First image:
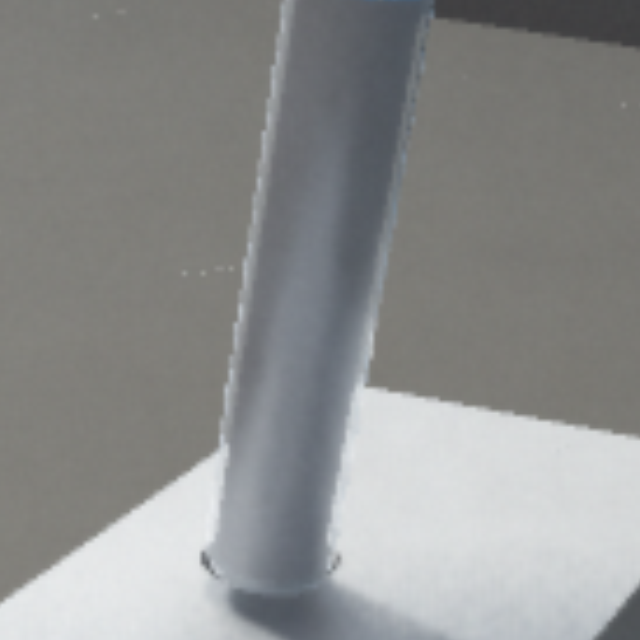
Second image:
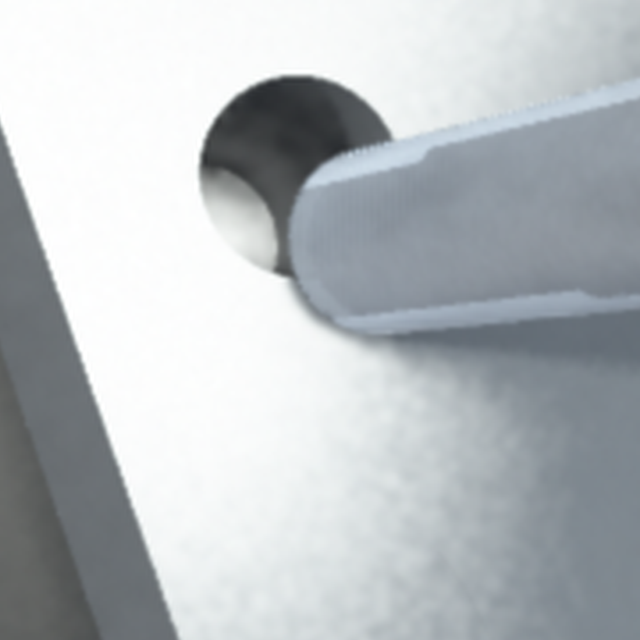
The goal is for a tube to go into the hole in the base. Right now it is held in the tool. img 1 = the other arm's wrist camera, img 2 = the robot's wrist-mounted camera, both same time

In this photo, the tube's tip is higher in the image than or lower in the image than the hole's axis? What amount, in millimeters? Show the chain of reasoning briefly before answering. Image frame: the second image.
Tip at (370, 242), hole at (301, 176)
Gap along the axis ≈ 2.0 mm
Pushed straight in, it lands at (363, 245)
Its miss has a component of 67.2 px down in the image
Scale that way ≈ 17.65 px/mm
Offset = 67.2 / 17.65 = 3.8 mm
Answer: lower, 3.8 mm
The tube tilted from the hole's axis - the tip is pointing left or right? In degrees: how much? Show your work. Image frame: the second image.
Tip at (370, 242)
20 mm back along its center line: (521, 216)
If it were straight, that would be at (447, 207)
The difference has a component of 75.1 px right
At about 19.66 px/mm, that's 75.1 / 19.66 = 3.8 mm
Its back end leans asin(3.8 / 20) = 11° that way, so its tip points left
Answer: left, 11 degrees
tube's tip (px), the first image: (267, 562)
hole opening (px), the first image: (270, 558)
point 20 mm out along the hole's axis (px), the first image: (273, 329)
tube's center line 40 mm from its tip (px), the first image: (342, 98)
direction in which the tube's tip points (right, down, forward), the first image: [-0.14, 0.87, 0.48]
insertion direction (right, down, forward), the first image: [-0.01, 0.94, 0.35]
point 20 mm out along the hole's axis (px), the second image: (369, 132)
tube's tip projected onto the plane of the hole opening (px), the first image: (266, 585)
